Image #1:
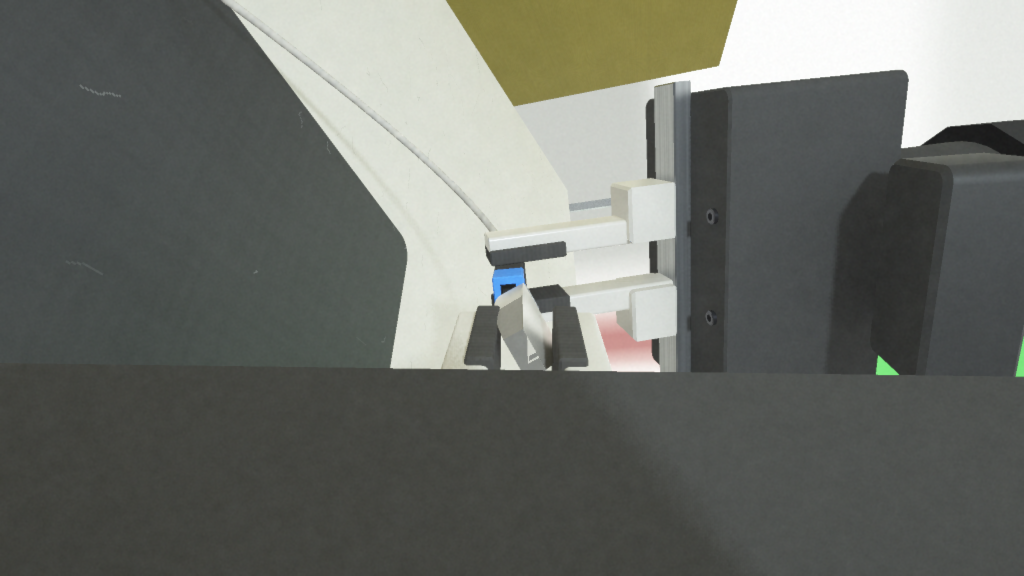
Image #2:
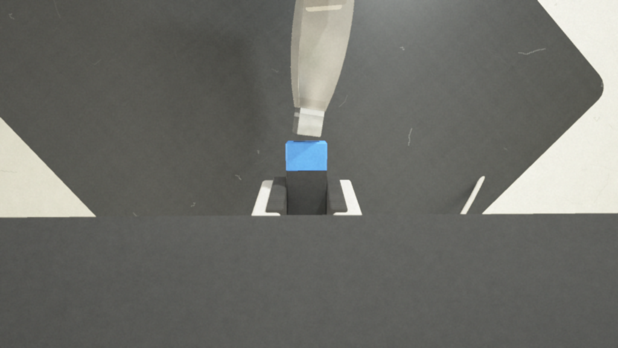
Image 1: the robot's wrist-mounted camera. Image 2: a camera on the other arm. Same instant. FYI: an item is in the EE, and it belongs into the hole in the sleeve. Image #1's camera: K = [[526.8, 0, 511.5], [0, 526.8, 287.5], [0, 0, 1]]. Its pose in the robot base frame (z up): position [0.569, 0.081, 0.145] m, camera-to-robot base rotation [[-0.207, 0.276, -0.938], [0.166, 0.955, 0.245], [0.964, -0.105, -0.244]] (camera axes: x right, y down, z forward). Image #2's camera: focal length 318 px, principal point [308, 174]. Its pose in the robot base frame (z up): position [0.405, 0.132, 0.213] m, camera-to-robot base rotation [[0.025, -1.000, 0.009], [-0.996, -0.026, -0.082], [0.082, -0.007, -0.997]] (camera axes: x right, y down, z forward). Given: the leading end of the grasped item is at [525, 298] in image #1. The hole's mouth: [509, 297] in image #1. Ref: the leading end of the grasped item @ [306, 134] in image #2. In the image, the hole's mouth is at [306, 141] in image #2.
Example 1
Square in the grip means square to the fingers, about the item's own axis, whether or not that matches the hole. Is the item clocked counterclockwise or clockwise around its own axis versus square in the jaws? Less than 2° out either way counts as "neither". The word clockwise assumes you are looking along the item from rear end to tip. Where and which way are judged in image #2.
counterclockwise
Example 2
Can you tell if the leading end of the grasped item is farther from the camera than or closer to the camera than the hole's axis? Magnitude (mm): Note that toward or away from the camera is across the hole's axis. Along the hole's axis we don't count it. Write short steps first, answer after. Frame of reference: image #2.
Image #2: tip at [306, 134], hole at [306, 141]
Image #1: tip at [525, 298], hole at [509, 297]
Let g be the gap along the axis, d the offset away from image #2's camera, and s the offset to the right in image #2
s ≈ 0.0 mm
In image #2 it looks 2.1 mm out along the axis: 1.0 g + 0.07 d = 2.1
In image #1 it looks 4.9 mm across the axis (right is positive): -0.98 d - 0.2 s = 4.9
Solving: g = 2.4 mm, d = -5.0 mm
=> closer, 5.0 mm
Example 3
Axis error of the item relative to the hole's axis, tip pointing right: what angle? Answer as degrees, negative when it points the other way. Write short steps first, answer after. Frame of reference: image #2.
Tip at [306, 134]
30 mm back along its center line: [320, 37]
If it were straight, that would be at [305, 36]
The difference has a component of 14.4 px right
At about 3.26 px/mm, that's 14.4 / 3.26 = 4.4 mm
Its rear end leans asin(4.4 / 30) = 8° that way, so its tip points left
=> -8
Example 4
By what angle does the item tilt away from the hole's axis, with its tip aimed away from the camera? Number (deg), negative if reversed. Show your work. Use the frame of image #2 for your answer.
If it were straight, the item would be seen about 87° from end-on
It's seen about 87° from end-on
Its rear end leans 87 - 87 = 0°
=> 0
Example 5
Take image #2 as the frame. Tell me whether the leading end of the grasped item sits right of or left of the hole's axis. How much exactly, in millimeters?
0.0 mm
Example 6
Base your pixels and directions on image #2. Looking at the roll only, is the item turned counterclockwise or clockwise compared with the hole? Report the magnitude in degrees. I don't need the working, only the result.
counterclockwise, 24°
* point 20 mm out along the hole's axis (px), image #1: [506, 320]
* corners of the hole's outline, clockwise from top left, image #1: [500, 284], [515, 283], [518, 310], [503, 311]
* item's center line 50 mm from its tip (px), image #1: [525, 339]
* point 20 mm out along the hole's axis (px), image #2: [305, 80]
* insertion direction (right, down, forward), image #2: [0.00, 0.99, 0.17]
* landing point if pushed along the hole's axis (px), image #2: [306, 142]
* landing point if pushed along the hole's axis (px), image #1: [525, 296]
